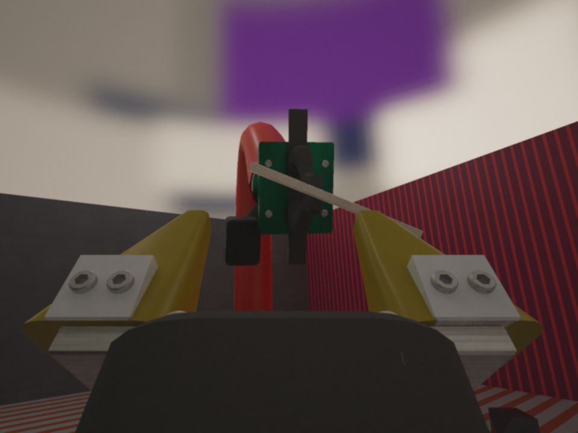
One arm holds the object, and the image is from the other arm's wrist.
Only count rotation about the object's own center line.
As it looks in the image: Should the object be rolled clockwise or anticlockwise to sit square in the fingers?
Anticlockwise
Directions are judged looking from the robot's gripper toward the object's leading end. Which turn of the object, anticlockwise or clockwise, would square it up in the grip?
Clockwise
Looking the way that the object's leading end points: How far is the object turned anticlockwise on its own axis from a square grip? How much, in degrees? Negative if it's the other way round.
22
